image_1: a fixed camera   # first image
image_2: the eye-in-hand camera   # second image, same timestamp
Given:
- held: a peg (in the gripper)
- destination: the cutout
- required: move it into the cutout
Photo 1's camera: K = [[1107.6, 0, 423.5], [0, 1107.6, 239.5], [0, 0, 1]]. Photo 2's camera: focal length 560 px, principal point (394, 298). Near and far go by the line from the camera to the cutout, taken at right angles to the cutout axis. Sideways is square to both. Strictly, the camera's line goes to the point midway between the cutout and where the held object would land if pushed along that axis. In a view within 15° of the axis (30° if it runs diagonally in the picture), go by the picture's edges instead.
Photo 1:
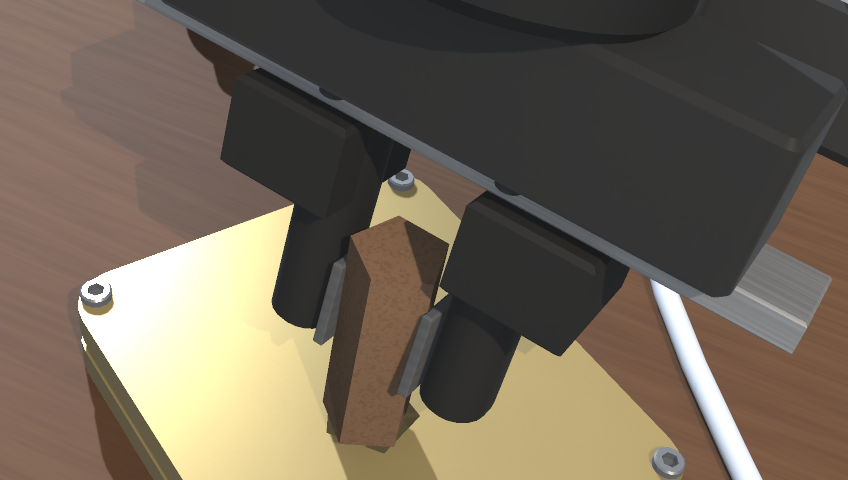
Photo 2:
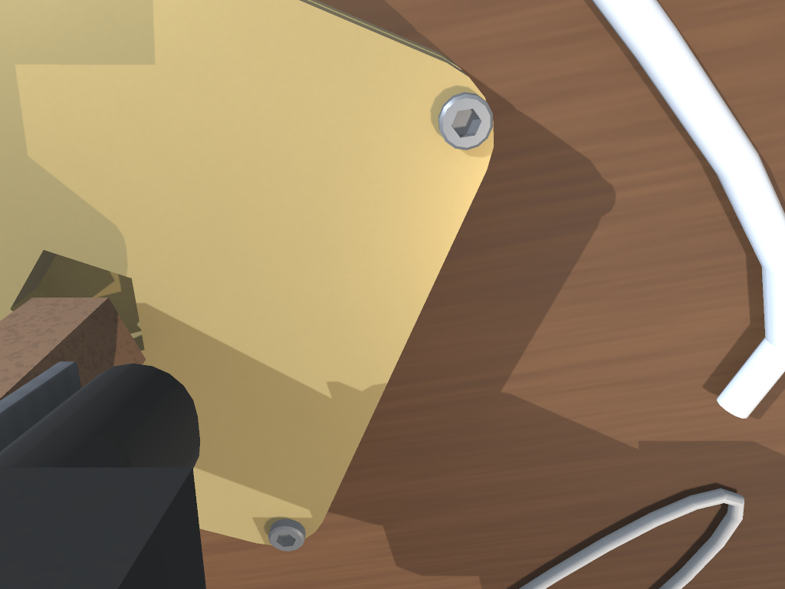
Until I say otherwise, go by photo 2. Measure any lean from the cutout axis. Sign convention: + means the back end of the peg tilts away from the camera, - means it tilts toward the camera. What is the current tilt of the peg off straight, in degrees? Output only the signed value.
-2
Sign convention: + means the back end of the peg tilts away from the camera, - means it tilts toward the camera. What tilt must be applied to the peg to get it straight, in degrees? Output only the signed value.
+2
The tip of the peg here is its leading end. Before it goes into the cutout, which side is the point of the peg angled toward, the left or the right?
It's angled toward the right.
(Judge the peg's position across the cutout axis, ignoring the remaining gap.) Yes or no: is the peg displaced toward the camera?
No
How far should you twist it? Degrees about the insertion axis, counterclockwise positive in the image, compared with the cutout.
-21
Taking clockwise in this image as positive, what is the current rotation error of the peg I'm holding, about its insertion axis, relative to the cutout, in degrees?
-21°
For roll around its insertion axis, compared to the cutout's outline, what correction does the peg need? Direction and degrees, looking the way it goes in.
Clockwise 21°
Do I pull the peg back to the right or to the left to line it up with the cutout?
left
